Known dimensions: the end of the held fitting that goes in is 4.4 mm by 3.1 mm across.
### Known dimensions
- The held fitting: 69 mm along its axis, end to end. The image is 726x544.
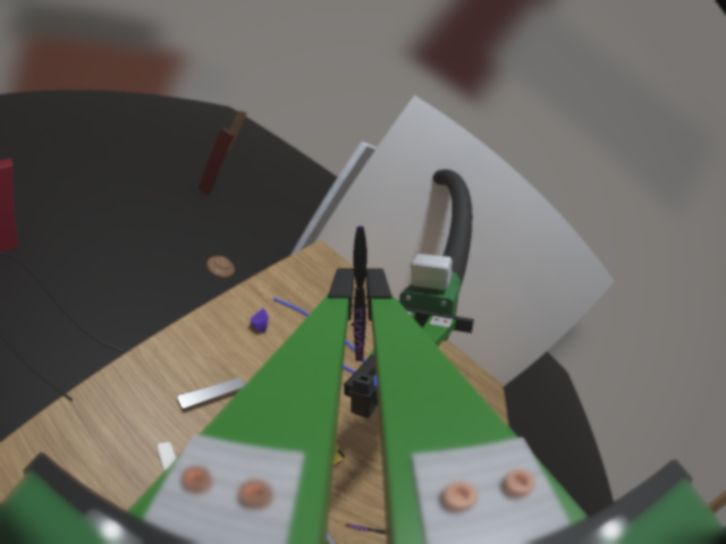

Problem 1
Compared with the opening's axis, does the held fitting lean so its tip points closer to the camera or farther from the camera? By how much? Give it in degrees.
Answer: 0°

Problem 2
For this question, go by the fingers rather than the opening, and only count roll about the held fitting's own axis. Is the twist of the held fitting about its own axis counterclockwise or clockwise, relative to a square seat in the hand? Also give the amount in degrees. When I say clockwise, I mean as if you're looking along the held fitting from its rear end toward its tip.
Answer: Unclear from this view: somewhere between 18° clockwise and 37° counterclockwise. I'd look again from closer, or from another side.

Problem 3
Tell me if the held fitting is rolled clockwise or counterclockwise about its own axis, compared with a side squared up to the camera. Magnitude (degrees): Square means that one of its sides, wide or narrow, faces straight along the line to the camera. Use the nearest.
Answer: Can't tell exactly from this view: somewhere between 28° clockwise and 27° counterclockwise. A closer look or another angle would help.

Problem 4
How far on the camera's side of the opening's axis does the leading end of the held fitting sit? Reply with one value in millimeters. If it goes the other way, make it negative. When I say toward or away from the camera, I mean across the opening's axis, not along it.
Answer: -0.8

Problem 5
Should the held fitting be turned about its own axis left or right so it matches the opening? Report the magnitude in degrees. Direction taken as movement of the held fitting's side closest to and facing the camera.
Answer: Unclear from this view: probably between 63° left and 8° left. A closer look or another angle would help.

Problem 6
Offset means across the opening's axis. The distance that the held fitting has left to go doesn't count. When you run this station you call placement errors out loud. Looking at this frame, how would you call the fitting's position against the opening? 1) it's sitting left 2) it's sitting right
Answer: 1
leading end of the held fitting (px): (359, 360)
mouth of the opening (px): (363, 378)
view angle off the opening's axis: 53°
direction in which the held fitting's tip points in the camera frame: [0.00, 0.97, 0.25]

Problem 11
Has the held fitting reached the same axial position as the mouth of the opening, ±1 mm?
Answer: no
